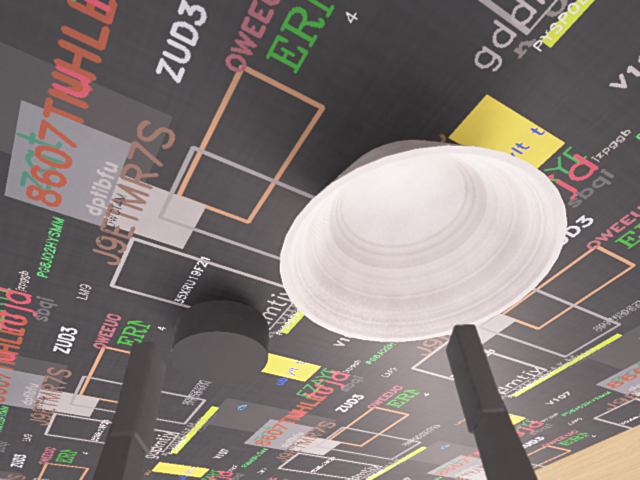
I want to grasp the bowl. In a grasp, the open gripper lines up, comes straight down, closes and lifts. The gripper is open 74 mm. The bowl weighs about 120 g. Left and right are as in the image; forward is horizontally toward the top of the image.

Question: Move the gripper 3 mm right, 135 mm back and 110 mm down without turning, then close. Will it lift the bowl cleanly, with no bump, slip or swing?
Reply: No.
